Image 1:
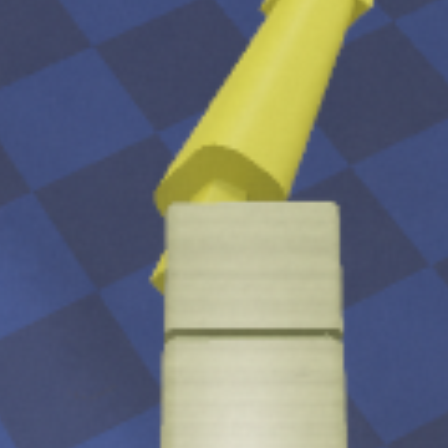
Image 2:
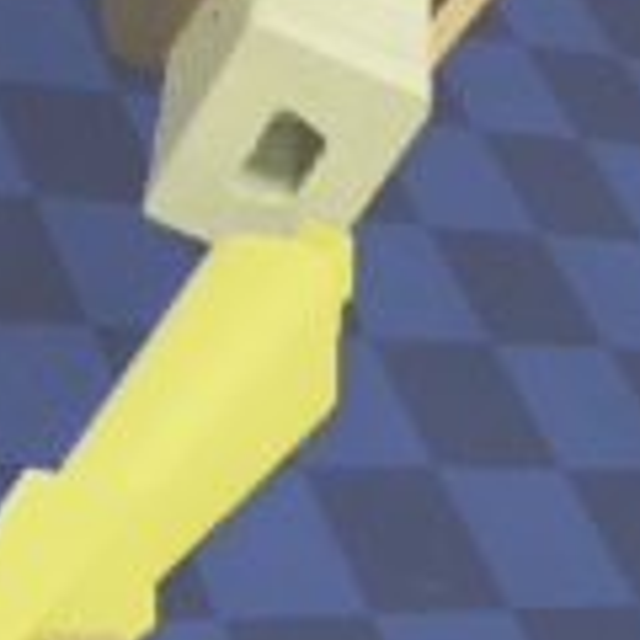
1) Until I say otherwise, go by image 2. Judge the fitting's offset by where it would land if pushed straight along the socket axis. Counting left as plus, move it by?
3.0 mm

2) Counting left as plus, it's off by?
-3.0 mm

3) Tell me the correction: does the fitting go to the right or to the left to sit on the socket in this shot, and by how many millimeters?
To the left, 3.0 millimeters

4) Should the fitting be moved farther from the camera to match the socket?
No

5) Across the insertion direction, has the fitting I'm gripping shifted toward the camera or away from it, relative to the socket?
It has shifted away from the camera.

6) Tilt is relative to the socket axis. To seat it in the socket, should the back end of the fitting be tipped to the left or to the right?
right

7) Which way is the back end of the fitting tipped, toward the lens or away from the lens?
Toward the lens

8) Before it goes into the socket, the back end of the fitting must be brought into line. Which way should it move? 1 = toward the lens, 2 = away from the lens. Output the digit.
2

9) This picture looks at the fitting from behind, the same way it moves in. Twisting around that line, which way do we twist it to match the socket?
Clockwise.

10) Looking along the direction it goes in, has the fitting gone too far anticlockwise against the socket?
Yes
